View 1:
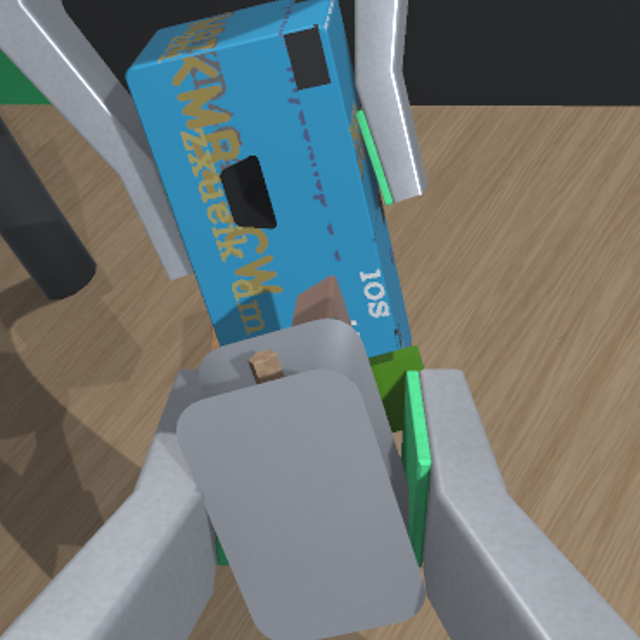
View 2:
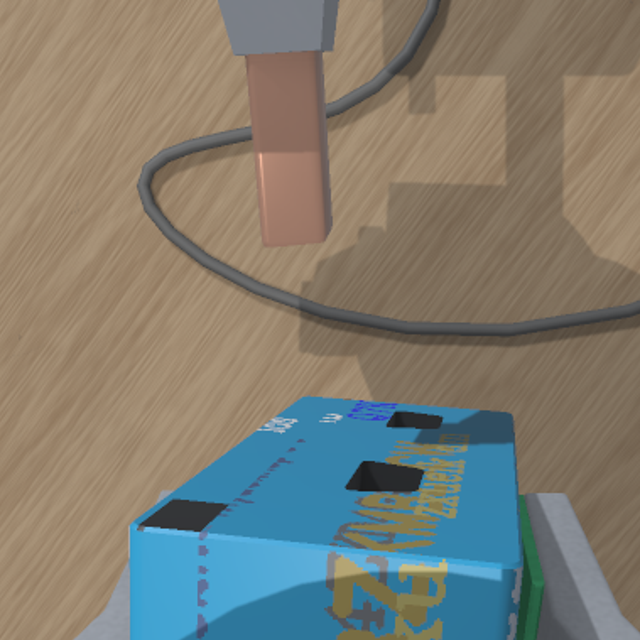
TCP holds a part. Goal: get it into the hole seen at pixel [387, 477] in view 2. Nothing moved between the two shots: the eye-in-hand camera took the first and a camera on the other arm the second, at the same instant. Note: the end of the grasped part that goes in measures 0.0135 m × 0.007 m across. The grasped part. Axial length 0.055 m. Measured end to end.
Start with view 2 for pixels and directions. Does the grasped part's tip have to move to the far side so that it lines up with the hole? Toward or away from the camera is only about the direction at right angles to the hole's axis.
no
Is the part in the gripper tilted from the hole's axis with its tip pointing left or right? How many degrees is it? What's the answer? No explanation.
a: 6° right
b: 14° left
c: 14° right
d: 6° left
a
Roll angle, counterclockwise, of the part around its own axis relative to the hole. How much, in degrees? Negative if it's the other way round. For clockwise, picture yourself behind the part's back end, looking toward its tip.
5
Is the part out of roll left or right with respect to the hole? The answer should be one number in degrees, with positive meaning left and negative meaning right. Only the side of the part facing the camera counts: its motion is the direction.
-5
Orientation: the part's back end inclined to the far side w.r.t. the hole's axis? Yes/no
no
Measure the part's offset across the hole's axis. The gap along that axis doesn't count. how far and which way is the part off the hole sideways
11 mm left
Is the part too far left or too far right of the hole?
left
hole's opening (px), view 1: (247, 195)
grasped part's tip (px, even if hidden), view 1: (326, 319)
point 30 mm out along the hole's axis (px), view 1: (217, 284)
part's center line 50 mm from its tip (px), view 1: (307, 489)
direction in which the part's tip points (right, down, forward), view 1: [0.09, -0.41, 0.91]
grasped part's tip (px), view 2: (299, 236)
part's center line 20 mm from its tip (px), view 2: (285, 47)
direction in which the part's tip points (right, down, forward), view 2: [0.06, 0.91, 0.40]
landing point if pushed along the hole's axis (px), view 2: (291, 444)
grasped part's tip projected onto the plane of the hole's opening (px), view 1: (337, 243)
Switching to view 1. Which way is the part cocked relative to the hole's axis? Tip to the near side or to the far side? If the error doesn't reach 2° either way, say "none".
far side
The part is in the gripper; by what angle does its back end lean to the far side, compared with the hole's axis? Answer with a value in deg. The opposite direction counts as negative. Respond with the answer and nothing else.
-11
